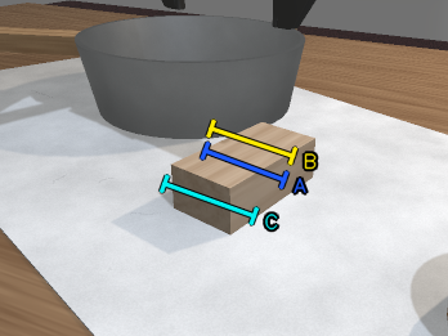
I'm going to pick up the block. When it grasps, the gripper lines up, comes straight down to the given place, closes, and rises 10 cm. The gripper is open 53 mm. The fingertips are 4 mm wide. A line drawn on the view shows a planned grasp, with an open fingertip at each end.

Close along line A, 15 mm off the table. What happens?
It's held firmly, and lifts cleanly.
